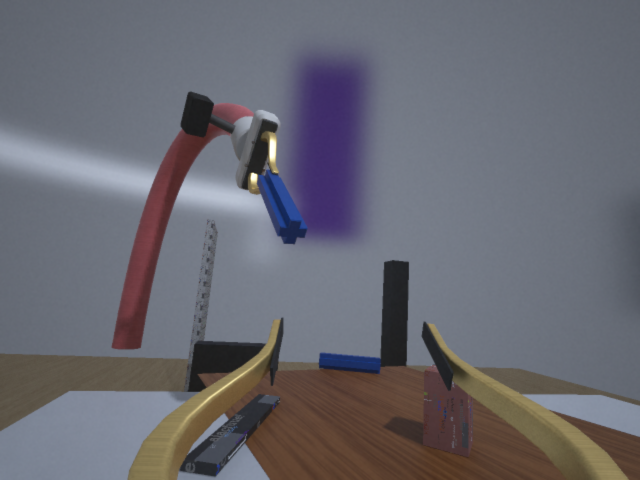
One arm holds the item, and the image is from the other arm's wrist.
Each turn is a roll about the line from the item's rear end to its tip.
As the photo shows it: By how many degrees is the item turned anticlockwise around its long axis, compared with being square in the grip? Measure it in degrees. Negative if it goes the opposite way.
7

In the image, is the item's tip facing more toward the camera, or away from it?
toward

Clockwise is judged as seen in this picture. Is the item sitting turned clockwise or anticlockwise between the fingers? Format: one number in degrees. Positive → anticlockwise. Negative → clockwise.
7
